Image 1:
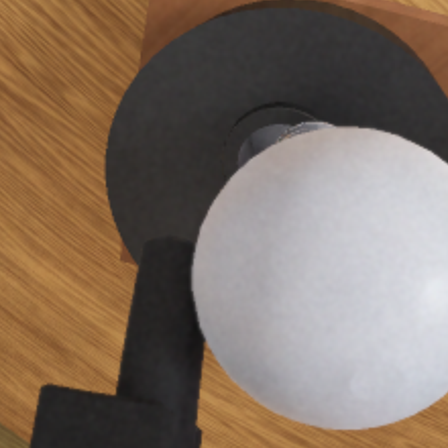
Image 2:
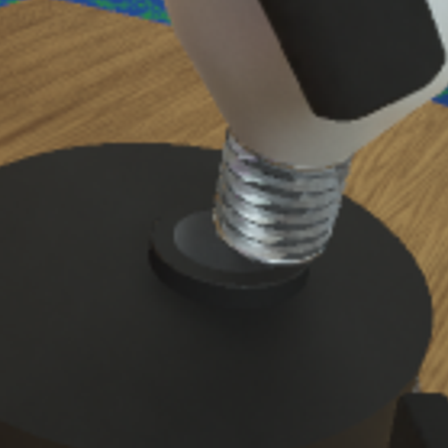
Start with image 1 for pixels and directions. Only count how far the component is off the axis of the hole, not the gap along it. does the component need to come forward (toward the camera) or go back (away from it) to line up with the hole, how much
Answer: back, 7.7 mm
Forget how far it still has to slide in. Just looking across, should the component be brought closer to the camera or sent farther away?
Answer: farther away
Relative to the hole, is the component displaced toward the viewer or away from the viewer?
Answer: Toward the viewer
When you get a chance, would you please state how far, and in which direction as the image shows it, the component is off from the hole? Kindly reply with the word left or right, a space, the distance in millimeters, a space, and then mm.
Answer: right 9.0 mm
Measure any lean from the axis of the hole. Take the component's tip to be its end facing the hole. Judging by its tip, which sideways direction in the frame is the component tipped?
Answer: Left
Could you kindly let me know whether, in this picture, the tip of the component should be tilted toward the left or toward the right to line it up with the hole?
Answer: The tip should be tilted toward the right.
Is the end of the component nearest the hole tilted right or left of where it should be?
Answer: left
